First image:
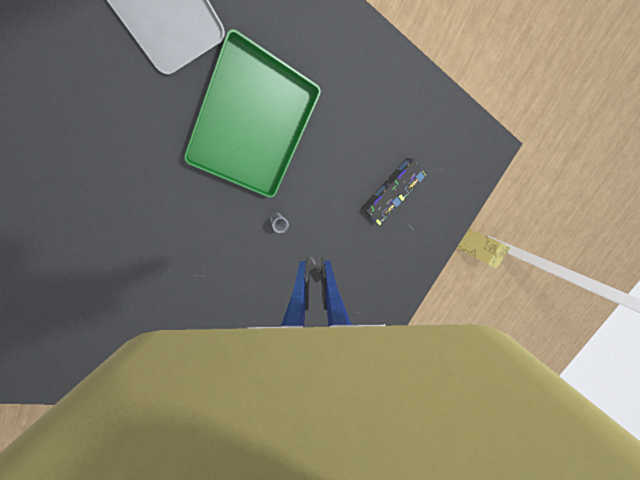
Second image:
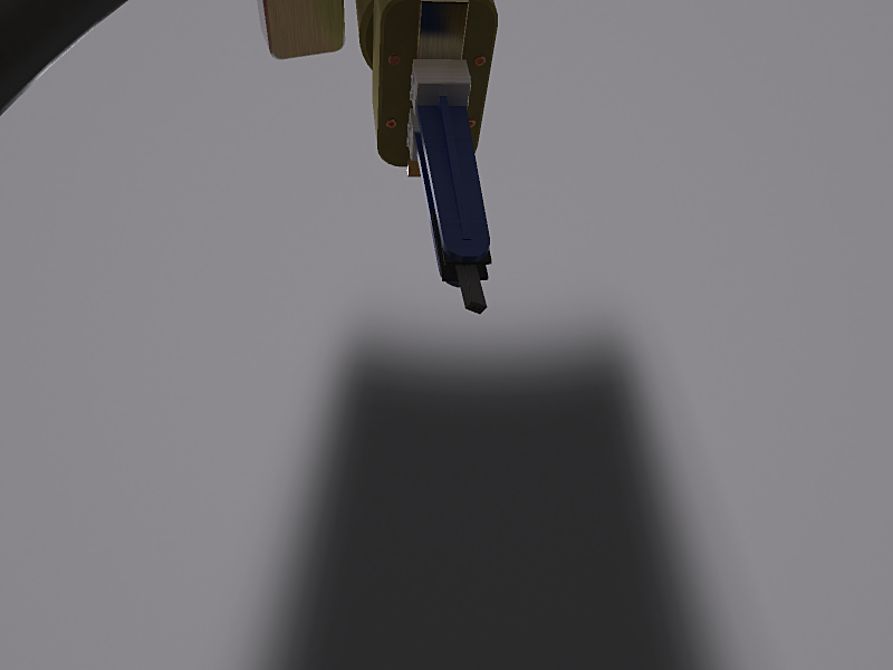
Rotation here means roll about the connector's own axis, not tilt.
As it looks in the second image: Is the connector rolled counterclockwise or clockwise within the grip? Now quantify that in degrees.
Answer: Clockwise, 31 deg

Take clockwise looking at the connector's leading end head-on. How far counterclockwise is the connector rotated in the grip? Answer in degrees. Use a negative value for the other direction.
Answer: -31

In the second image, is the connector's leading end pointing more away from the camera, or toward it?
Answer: Toward

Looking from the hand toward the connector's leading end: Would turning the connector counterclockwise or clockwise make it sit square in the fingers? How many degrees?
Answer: Clockwise, 31 deg

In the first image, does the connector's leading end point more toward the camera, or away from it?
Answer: Away
